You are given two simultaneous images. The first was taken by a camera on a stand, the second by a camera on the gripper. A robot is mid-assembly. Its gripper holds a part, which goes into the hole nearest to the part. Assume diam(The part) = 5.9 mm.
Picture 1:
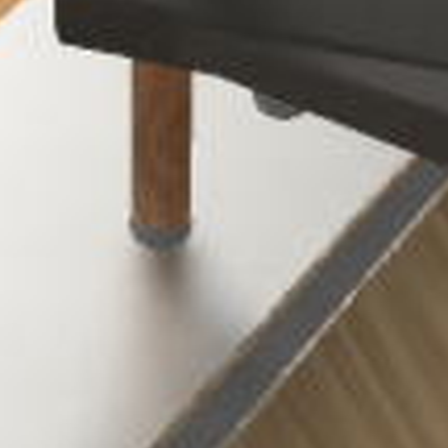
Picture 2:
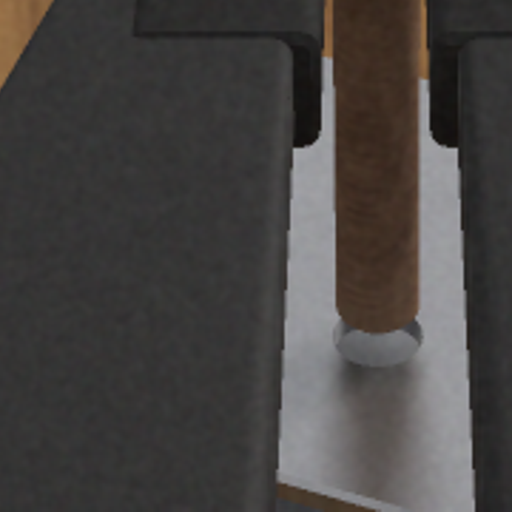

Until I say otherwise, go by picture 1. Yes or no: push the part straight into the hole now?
Yes. It's lined up and straight, so guide it straight in.
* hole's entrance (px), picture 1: (161, 223)
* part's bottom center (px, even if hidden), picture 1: (160, 210)
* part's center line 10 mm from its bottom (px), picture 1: (161, 146)
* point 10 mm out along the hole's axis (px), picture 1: (161, 159)
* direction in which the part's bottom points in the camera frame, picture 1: [-0.05, 0.72, 0.69]
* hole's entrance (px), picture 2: (377, 335)
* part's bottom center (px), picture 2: (377, 312)
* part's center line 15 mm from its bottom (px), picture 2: (377, 131)
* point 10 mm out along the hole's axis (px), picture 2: (377, 216)
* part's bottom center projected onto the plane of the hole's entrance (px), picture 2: (377, 335)
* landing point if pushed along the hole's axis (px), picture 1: (160, 223)
